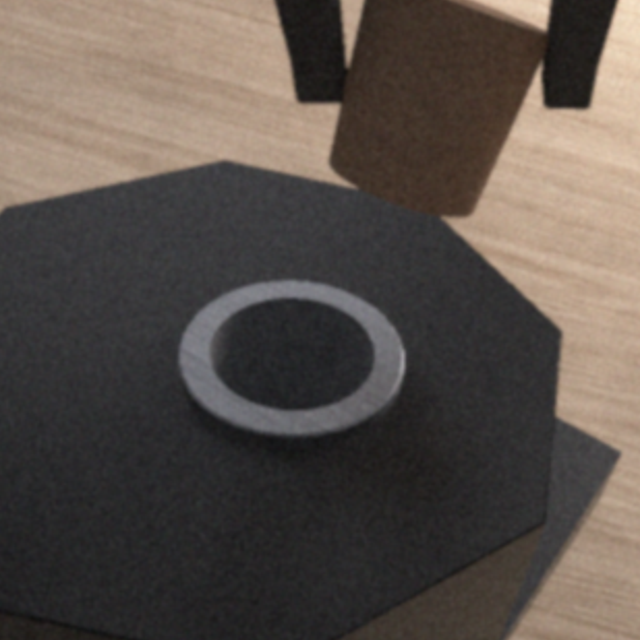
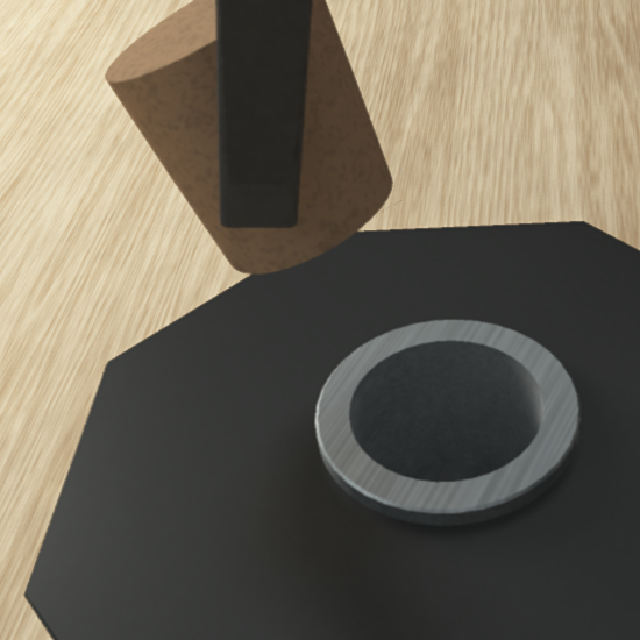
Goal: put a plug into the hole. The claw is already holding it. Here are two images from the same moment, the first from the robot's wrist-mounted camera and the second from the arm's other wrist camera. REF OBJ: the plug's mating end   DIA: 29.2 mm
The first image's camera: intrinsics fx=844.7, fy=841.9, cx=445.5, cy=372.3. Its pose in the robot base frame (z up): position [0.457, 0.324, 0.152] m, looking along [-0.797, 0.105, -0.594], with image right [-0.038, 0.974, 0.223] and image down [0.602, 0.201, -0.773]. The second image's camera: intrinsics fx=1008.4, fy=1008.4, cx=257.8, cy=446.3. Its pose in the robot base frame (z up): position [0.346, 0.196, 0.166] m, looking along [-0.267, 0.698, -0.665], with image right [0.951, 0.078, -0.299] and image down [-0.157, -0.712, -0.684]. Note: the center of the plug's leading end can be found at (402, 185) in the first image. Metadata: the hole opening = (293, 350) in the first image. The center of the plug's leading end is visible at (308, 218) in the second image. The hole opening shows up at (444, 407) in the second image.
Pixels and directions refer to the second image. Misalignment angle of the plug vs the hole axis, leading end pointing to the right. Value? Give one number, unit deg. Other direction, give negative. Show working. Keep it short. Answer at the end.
Leading end at (308, 218)
30 mm back along its center line: (211, 30)
If it were straight, that would be at (275, 26)
The difference has a component of 68.5 px to the left
At about 7.65 px/mm, that's 68.5 / 7.65 = 9.0 mm
Its back end leans asin(9.0 / 30) = 17° that way, so its leading end points to the right
Answer: 17

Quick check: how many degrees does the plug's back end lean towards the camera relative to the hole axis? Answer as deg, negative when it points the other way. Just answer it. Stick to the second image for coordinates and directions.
-12

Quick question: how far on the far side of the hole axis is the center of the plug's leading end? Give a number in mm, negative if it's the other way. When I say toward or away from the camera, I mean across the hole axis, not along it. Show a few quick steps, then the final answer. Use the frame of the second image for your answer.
The second image: leading end at (308, 218), hole at (444, 407)
The first image: leading end at (402, 185), hole at (293, 350)
Let g be the gap along the axis, d the offset away from the second image's camera, and s the offset to the right in the second image
s ≈ -17.0 mm
In the second image it looks 29.3 mm out along the axis: 0.68 g + 0.73 d + 0.06 s = 29.3
In the first image it looks 18.1 mm across the axis (right is positive): 0.99 d - 0.1 s = 18.1
Solving: g = 26.8 mm, d = 16.6 mm
Answer: 16.6
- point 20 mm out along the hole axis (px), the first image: (296, 264)
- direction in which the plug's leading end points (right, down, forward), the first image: [-0.33, 0.84, 0.42]
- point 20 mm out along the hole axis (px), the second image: (438, 311)
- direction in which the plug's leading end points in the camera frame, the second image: [0.46, 0.72, 0.52]
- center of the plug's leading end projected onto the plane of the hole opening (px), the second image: (331, 348)
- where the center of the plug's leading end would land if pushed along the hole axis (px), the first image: (387, 300)
